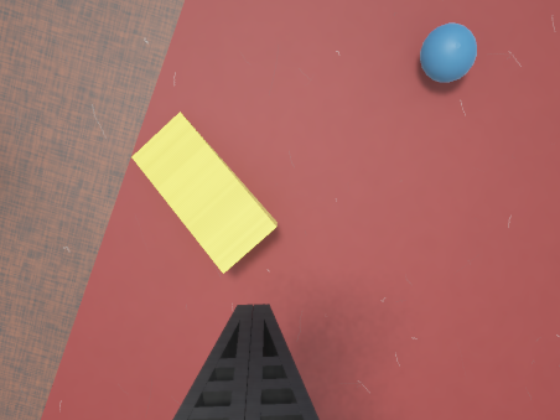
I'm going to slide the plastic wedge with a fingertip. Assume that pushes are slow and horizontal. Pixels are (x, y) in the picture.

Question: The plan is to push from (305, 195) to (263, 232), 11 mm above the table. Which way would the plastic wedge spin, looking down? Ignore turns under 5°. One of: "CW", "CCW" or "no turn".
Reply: CW
